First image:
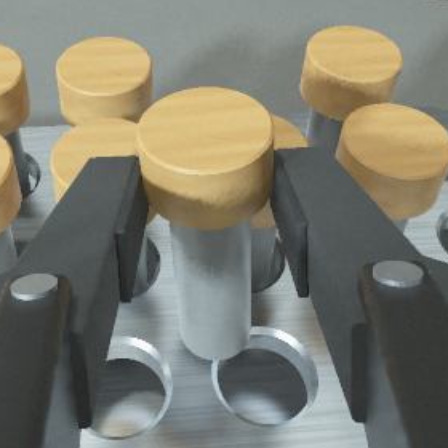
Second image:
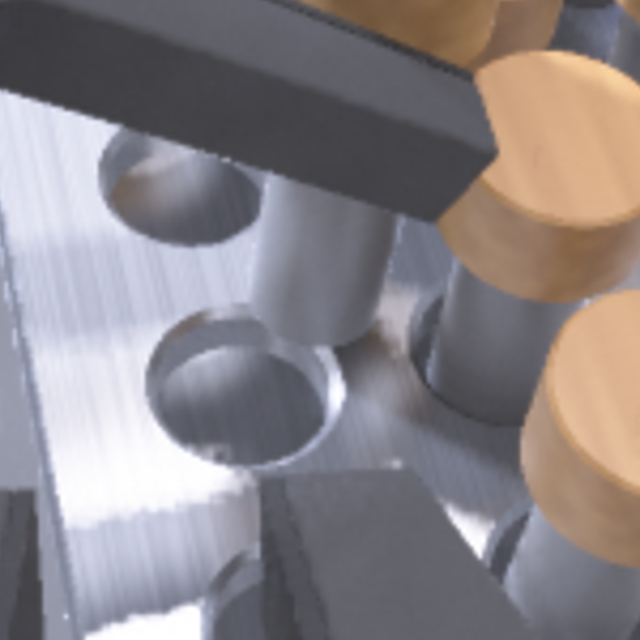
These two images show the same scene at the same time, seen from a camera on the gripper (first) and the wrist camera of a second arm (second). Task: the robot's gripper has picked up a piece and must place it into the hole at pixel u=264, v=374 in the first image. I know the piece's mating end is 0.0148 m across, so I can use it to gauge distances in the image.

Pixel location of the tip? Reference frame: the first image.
[215, 328]
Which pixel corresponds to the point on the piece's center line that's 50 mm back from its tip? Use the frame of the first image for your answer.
[206, 149]
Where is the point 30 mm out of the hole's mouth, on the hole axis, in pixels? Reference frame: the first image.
[282, 289]
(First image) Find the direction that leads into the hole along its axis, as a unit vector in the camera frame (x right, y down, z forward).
[0.00, 0.75, 0.66]
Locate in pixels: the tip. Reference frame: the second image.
[313, 295]
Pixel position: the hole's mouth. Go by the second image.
[244, 384]
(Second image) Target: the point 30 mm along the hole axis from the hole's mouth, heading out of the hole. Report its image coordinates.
[263, 211]
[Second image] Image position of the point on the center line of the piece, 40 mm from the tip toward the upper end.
[373, 20]
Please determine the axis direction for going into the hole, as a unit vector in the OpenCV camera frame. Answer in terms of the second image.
[0.04, 0.55, 0.83]
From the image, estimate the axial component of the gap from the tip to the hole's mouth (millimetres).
2.0 mm
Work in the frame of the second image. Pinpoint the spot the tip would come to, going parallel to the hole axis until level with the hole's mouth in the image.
[312, 306]
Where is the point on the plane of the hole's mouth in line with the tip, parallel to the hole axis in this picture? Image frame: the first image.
[214, 333]
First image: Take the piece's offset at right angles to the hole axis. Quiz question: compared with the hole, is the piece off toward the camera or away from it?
Away from it
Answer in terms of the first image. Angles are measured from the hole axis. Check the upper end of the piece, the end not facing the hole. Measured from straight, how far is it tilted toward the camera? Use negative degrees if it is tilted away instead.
-3°
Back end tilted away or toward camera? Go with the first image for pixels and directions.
away
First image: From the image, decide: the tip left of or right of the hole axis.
left
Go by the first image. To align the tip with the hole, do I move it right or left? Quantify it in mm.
right, 11.3 mm
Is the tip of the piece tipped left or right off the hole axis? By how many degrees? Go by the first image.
right, 5°
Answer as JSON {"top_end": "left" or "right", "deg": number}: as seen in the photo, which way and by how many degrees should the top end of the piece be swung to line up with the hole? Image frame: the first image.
{"top_end": "right", "deg": 5}
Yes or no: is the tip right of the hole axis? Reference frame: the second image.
yes
